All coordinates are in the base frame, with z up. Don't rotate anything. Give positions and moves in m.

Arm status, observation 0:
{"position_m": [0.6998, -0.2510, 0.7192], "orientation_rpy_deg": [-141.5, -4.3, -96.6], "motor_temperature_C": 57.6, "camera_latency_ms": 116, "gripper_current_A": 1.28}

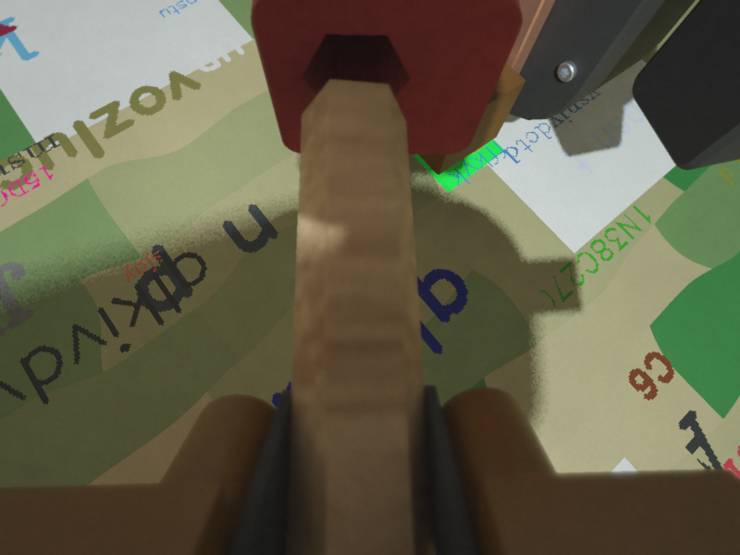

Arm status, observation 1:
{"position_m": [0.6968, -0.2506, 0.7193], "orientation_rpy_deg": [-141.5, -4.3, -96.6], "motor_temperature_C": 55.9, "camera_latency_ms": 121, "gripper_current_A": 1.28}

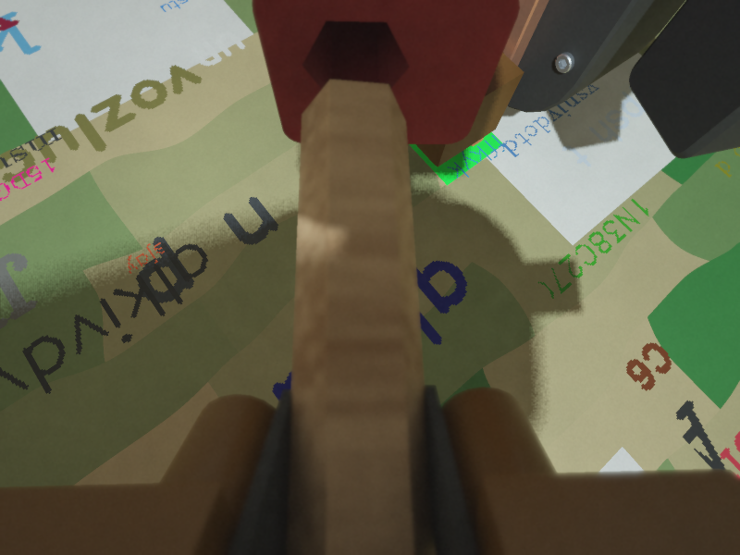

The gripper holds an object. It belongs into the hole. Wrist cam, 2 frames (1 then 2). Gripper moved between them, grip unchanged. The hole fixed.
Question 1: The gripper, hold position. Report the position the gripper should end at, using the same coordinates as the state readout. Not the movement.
[0.6968, -0.2506, 0.7193]
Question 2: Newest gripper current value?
1.28 A
